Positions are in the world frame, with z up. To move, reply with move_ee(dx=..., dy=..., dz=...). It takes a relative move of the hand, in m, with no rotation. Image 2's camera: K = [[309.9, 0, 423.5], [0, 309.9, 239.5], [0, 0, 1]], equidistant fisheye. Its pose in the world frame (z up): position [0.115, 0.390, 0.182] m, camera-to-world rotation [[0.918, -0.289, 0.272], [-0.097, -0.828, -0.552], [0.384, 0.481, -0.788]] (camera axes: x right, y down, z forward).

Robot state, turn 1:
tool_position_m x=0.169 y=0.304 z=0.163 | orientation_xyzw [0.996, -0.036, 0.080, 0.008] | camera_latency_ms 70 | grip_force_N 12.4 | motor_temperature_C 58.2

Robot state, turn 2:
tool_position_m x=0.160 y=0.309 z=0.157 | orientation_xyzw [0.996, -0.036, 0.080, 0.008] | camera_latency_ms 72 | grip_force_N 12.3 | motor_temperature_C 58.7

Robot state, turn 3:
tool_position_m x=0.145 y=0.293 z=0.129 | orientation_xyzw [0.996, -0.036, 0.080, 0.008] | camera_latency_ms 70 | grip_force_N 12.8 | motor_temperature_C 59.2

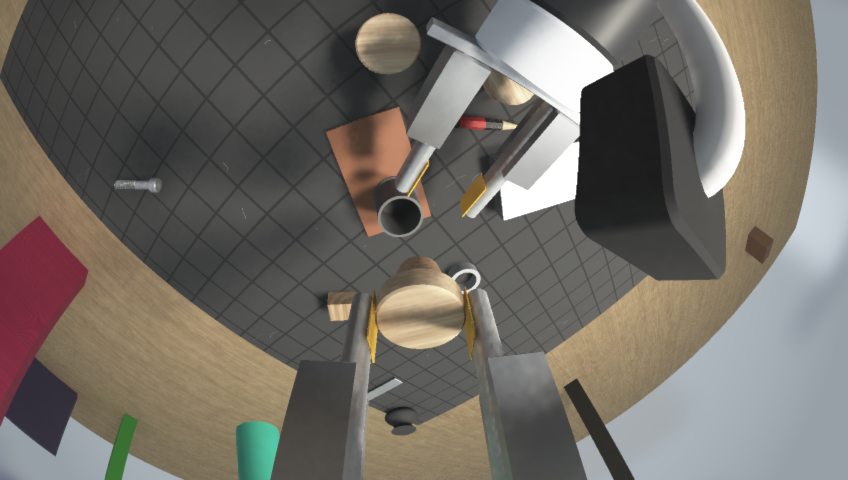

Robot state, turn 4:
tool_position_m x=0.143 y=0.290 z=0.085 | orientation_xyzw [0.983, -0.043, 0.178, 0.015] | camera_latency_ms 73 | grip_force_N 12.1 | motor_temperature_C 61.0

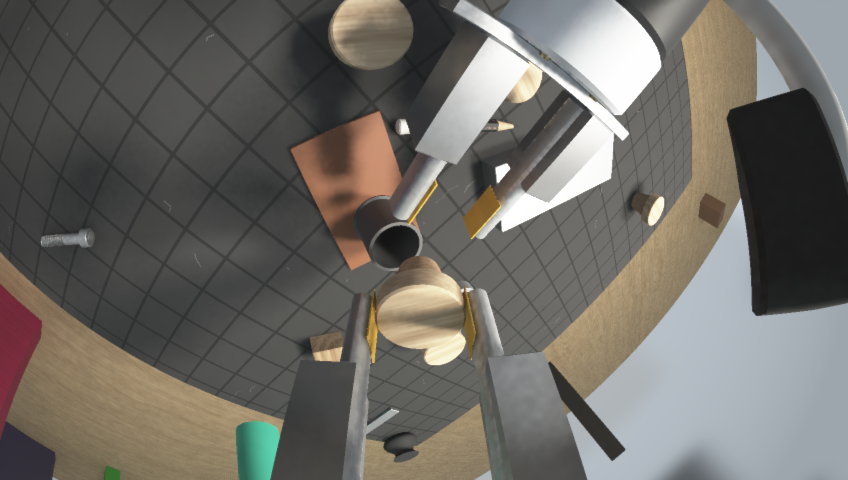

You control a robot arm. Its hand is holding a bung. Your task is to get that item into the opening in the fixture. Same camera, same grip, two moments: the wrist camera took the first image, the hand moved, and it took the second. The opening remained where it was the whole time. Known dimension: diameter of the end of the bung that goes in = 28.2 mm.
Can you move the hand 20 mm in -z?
move_ee(dx=0.000, dy=0.000, dz=-0.020)
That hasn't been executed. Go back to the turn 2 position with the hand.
move_ee(dx=0.017, dy=0.019, dz=0.072)
